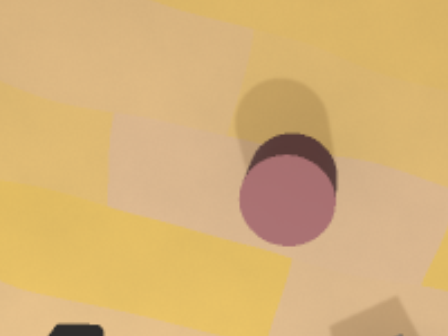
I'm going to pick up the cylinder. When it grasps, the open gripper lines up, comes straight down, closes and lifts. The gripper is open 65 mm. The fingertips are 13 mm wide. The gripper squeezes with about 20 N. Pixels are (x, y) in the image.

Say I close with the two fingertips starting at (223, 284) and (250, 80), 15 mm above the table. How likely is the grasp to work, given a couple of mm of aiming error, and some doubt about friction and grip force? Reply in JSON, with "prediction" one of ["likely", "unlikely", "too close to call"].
{"prediction": "too close to call"}
